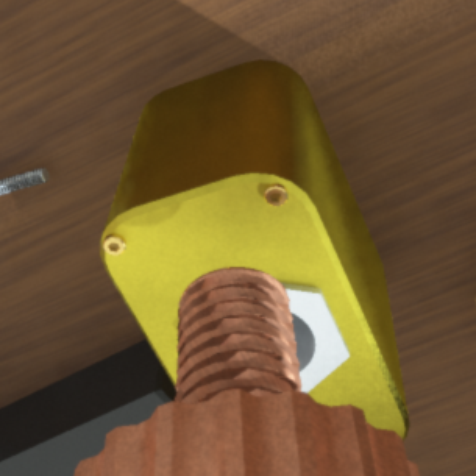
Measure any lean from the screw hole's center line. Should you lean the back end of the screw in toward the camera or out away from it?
toward
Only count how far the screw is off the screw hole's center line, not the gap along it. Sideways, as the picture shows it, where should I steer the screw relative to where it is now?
Further right
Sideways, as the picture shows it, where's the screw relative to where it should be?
Too far left
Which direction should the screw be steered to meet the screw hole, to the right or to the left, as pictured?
It should be steered to the right.
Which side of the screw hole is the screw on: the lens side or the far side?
the lens side
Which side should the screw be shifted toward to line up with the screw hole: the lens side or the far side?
the far side
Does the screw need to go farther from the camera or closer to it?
Farther from the camera, by 25 mm.
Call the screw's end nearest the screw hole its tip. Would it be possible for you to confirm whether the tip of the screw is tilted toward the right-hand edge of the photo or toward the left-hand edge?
It is tilted toward the left-hand edge.
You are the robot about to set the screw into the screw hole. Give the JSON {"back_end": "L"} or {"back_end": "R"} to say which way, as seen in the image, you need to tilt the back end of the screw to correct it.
{"back_end": "L"}
